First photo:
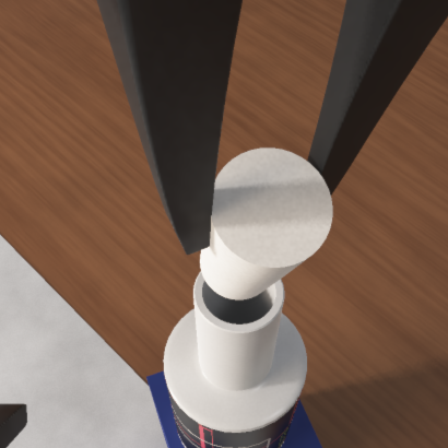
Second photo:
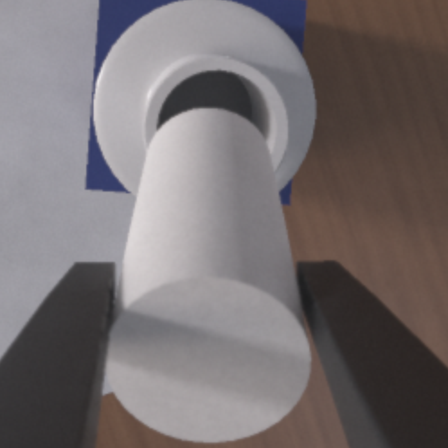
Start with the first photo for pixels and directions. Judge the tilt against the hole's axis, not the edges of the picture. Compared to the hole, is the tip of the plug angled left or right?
Left.
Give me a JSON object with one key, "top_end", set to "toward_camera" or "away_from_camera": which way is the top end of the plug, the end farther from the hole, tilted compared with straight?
{"top_end": "toward_camera"}
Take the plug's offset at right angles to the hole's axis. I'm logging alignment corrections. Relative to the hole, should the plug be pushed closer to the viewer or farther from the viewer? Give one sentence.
It should be pushed farther from the viewer.
